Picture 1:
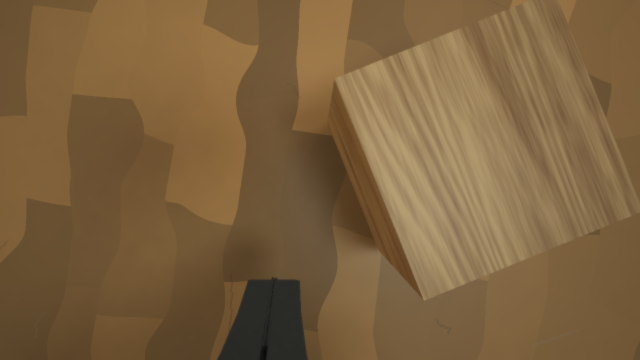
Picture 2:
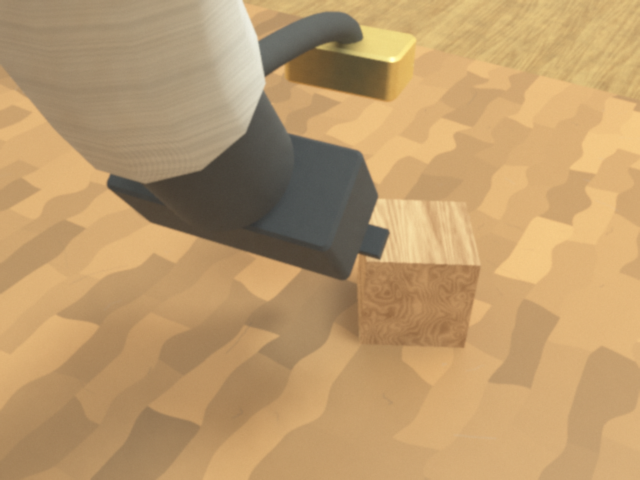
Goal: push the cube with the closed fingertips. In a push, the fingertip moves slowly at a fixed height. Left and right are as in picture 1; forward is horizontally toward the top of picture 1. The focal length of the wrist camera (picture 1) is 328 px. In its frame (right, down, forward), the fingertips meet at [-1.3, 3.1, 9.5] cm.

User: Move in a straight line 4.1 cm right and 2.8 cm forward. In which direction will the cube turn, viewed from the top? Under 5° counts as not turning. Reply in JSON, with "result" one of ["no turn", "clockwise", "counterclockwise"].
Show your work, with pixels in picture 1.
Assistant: The push goes from [275, 289] to [416, 190].
In picture 1, it goes mostly right.
The center of mass is at [443, 154]. Projected to the push's height, it's at [471, 148].
The push's line passes through the center of mass.
Pushing right, through the center of mass, slides it with almost no turn.
Answer: {"result": "no turn"}
